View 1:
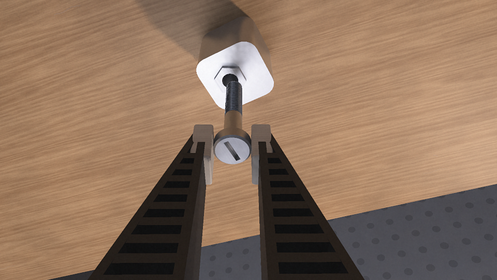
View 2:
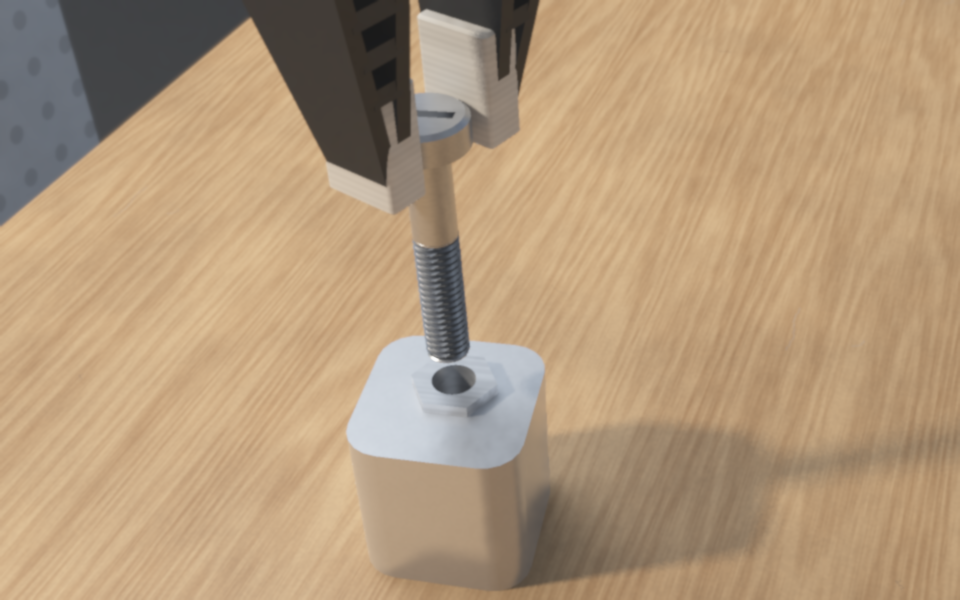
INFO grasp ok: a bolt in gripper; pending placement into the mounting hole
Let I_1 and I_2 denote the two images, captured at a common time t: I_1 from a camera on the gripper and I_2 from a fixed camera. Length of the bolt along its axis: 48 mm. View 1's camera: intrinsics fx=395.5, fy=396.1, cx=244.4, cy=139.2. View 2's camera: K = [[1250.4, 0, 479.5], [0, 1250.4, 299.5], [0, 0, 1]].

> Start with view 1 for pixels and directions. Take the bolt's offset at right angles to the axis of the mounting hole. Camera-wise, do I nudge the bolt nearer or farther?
farther

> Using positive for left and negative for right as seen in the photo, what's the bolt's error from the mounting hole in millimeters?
-2.1 mm
